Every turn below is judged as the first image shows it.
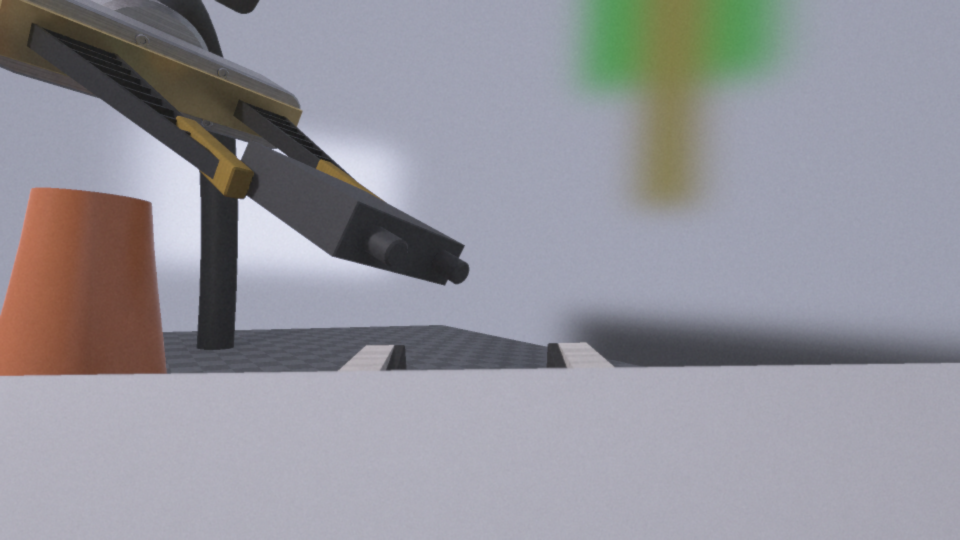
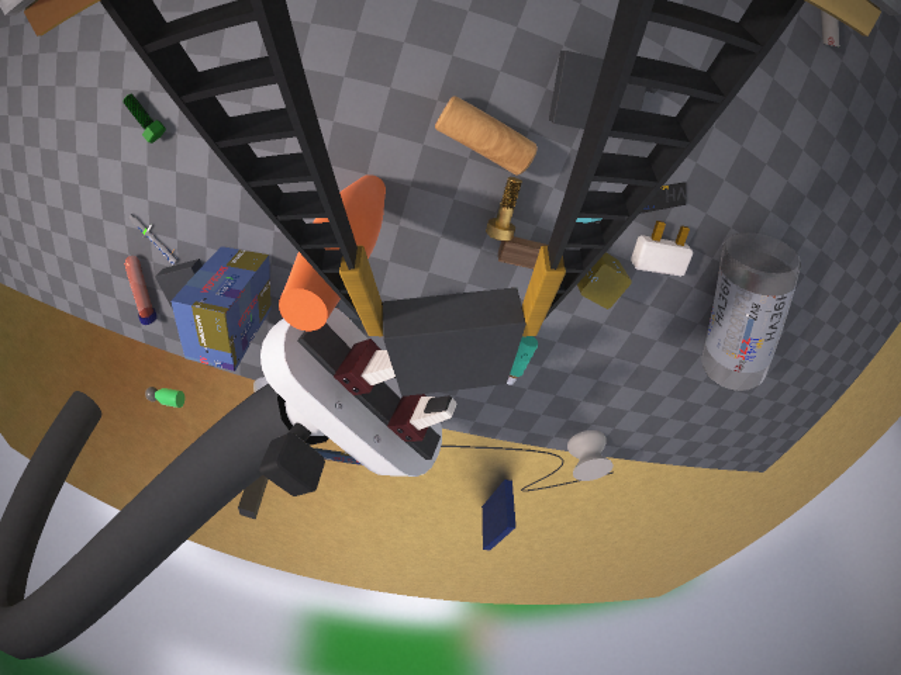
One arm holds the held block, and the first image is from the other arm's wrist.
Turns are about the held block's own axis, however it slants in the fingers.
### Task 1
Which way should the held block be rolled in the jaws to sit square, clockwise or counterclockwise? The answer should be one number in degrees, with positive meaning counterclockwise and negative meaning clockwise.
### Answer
7.3
